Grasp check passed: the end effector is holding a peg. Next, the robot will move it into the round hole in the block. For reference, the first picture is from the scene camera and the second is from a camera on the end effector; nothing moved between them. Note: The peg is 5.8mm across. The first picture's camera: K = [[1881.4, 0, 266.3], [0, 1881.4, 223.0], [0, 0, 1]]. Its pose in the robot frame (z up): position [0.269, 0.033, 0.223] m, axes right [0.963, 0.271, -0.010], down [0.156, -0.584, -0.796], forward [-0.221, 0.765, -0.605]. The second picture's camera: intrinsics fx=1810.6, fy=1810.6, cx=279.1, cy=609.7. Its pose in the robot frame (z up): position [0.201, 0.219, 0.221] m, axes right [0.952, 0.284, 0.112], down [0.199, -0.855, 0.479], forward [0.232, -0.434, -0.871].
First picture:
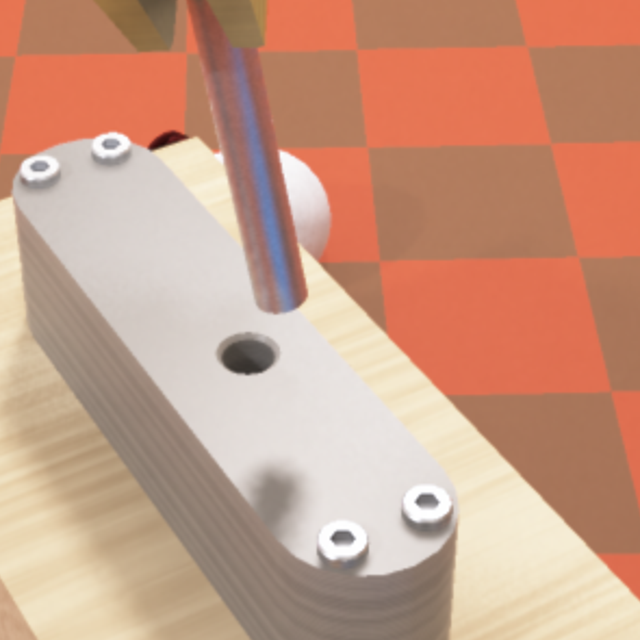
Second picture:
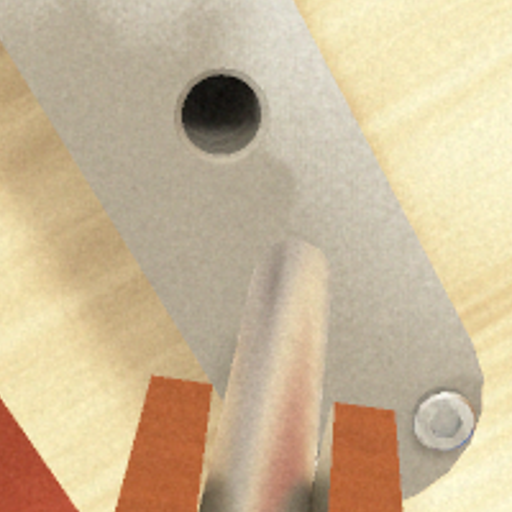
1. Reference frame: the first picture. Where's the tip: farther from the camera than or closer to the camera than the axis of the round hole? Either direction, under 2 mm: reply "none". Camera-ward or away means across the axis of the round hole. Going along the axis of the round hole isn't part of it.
Closer
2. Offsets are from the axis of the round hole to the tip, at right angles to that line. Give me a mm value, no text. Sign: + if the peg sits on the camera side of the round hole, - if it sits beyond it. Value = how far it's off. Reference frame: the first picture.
8.1
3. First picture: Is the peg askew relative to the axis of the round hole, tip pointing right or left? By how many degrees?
9° right
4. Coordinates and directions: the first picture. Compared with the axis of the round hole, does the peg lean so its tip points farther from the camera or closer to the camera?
Closer
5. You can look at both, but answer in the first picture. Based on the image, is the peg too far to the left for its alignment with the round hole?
No
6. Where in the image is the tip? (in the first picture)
(281, 296)
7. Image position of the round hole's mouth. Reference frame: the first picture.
(248, 353)
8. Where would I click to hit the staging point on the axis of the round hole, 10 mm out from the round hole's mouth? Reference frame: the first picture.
(246, 286)
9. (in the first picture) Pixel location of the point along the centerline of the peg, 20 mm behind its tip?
(248, 142)
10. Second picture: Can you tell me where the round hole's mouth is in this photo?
(222, 117)
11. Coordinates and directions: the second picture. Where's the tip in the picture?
(292, 278)
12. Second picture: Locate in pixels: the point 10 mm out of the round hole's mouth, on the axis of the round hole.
(233, 150)
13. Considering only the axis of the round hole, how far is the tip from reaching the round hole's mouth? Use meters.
0.0150 m
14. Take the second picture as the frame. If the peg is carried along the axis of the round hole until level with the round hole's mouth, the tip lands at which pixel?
(270, 218)
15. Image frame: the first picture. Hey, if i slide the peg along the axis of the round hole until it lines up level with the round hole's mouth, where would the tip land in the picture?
(282, 400)
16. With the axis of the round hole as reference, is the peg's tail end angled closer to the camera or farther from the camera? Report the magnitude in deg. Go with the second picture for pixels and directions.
5° closer
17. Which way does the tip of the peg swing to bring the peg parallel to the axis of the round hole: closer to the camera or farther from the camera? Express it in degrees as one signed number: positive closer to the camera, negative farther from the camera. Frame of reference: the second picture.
5
